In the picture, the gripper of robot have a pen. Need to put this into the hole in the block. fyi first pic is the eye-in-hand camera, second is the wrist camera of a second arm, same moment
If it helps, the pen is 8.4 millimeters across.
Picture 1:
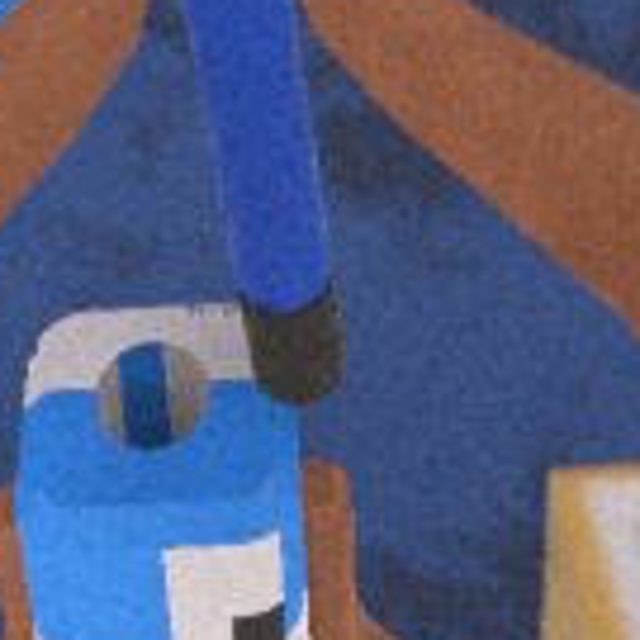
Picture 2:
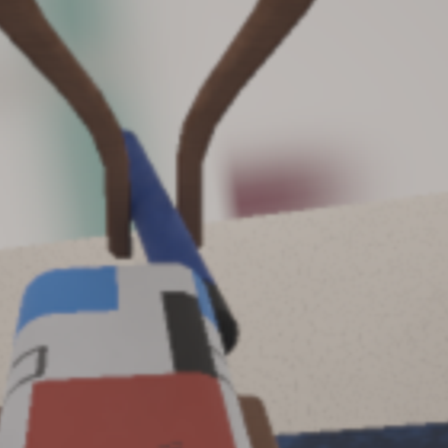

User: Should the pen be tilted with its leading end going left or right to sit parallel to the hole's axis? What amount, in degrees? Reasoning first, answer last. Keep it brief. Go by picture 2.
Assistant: Leading end at (210, 339)
50 mm back along its center line: (156, 220)
If it were straight, that would be at (178, 217)
The difference has a component of 22.9 px left
At about 5.4 px/mm, that's 22.9 / 5.4 = 4.2 mm
Its back end leans asin(4.2 / 50) = 5° that way, so its leading end points right
Final answer: 5° left

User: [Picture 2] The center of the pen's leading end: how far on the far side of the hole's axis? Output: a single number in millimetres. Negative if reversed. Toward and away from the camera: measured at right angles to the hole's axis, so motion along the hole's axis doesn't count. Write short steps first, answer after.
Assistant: Picture 2: leading end at (210, 339), hole at (113, 341)
Picture 1: leading end at (300, 368), hole at (151, 393)
Let g be the gap along the axis, d the offset away from picture 2's camera, and s the offset to the right in picture 2
s ≈ 12.9 mm
In picture 2 it looks -0.3 mm out along the axis: 0.45 g - 0.88 d + 0.1 s = -0.3
In picture 1 it looks 0.1 mm out along the axis: 0.61 g + 0.77 d - 0.17 s = 0.1
Solving: g = 0.9 mm, d = 2.3 mm
Final answer: 2.3

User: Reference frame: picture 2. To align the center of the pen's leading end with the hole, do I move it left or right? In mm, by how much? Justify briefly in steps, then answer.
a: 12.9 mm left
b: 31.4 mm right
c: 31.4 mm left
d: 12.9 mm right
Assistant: Leading end at (210, 339), hole at (113, 341)
Gap along the axis ≈ 0.9 mm
Pushed straight in, it lands at (211, 342)
Its miss has a component of 96.7 px right
Scale that way ≈ 7.48 px/mm
Offset = 96.7 / 7.48 = 12.9 mm
Final answer: a

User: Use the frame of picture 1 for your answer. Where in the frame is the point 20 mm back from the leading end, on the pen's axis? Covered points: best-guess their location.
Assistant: (270, 194)

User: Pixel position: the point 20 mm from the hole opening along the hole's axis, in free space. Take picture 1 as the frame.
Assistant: (133, 220)

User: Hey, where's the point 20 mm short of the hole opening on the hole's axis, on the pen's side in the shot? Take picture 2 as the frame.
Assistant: (110, 282)

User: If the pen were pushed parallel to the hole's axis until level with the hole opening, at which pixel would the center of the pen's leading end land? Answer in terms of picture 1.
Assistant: (300, 375)
